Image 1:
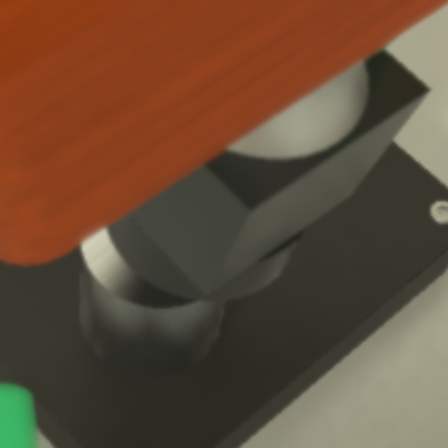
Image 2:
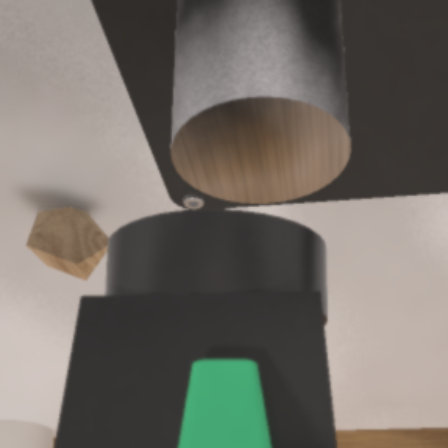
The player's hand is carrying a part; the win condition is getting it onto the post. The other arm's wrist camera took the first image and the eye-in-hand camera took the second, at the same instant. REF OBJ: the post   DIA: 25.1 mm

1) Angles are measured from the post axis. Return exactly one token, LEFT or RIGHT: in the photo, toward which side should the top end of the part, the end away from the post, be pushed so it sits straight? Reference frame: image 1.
LEFT
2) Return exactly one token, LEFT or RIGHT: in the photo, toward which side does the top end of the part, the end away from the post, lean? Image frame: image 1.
RIGHT
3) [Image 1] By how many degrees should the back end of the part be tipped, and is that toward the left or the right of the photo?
7°, toward the left.
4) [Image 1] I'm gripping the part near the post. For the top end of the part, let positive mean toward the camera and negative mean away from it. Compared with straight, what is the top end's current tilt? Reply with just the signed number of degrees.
-6
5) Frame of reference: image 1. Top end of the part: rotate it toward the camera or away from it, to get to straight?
Toward
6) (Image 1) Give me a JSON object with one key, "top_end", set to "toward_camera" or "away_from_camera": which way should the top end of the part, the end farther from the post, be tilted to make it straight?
{"top_end": "toward_camera"}
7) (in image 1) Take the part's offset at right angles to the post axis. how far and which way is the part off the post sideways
5.6 mm right
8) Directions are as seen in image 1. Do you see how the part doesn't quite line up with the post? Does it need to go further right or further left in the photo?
It needs to go further left.
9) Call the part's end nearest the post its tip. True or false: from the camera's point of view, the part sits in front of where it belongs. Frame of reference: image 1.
True
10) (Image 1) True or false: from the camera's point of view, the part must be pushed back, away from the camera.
True
